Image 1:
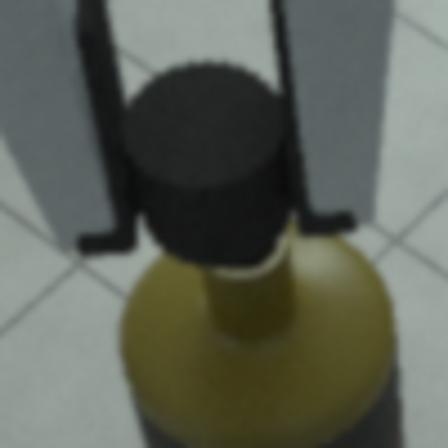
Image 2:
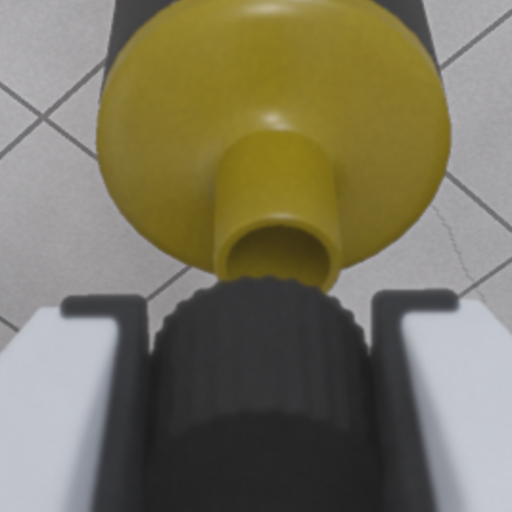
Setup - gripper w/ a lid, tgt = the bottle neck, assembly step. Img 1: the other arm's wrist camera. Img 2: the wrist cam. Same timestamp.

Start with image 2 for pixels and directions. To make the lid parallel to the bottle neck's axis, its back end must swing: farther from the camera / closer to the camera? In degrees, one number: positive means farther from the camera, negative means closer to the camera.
0
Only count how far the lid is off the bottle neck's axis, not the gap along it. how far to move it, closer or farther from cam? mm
closer, 2.0 mm
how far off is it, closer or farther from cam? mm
farther, 2.0 mm
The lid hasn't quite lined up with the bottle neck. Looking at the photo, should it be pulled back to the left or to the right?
It should be pulled back to the right.
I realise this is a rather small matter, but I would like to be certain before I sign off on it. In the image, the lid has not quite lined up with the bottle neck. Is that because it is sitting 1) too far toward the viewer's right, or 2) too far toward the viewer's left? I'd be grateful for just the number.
2
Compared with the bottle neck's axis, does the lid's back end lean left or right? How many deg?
0 deg
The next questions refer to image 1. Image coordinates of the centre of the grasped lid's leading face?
[218, 205]
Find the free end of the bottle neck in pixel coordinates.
[241, 240]
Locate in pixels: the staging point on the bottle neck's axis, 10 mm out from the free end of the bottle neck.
[232, 185]
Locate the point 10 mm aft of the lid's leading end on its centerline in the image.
[207, 146]
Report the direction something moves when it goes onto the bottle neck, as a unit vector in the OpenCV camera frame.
[0.02, 0.42, 0.91]
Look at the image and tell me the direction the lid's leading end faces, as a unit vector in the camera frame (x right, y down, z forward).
[0.02, 0.43, 0.90]
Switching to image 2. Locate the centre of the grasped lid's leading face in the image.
[260, 358]
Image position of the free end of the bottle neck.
[278, 265]
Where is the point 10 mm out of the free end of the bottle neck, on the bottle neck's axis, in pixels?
[281, 348]
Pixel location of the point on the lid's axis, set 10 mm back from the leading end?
[262, 454]
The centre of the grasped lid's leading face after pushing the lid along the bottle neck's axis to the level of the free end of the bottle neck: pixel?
[258, 283]
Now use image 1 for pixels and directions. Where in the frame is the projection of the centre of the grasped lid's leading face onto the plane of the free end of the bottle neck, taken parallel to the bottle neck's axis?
[227, 255]
